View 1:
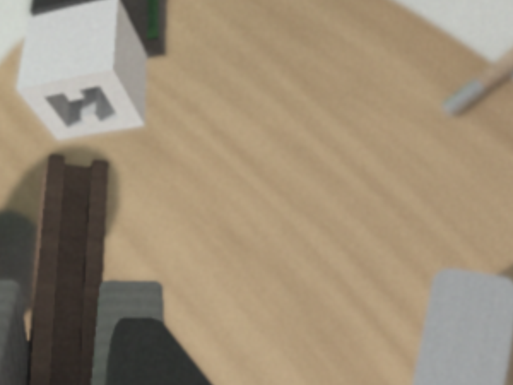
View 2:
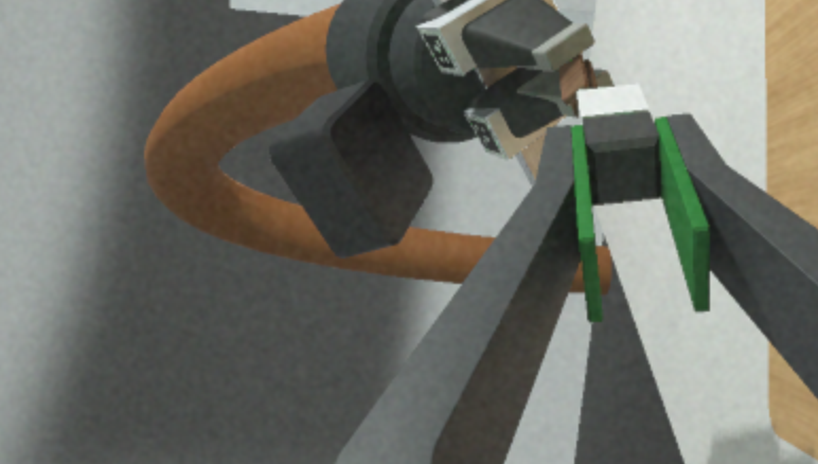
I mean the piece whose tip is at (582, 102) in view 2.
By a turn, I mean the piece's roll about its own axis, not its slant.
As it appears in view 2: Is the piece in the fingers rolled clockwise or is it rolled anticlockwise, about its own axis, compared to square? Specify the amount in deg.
Anticlockwise, 14°

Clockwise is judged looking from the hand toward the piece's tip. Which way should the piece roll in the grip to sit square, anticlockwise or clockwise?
Anticlockwise

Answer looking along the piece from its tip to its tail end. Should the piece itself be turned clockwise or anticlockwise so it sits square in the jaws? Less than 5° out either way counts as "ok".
Clockwise

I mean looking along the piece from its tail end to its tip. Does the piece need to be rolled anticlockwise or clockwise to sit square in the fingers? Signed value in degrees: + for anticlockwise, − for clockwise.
14

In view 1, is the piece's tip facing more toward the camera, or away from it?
Away
